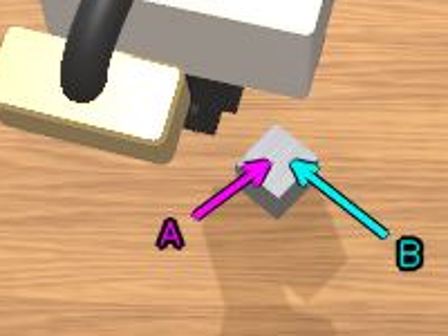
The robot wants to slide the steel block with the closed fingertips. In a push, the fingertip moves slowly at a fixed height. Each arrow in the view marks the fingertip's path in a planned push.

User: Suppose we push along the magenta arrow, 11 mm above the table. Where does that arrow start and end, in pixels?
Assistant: From (196, 215) to (266, 164)

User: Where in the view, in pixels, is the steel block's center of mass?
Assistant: (276, 172)

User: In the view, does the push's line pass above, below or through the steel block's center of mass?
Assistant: Above it

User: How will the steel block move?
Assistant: It slides, and turns clockwise by about 50° (seen from above).
